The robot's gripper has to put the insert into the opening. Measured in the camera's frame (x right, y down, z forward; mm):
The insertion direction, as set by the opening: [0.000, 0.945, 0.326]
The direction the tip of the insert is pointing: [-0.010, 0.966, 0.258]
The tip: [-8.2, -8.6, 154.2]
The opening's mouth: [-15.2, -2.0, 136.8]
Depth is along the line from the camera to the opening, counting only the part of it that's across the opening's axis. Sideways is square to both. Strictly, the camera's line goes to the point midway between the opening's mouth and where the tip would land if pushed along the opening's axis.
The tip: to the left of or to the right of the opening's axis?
right

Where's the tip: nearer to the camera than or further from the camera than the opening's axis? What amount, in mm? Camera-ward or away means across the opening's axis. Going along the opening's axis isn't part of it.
further, 17.9 mm

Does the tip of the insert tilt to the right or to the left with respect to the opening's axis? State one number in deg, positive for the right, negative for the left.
-1

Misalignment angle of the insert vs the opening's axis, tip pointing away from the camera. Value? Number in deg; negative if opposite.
-4
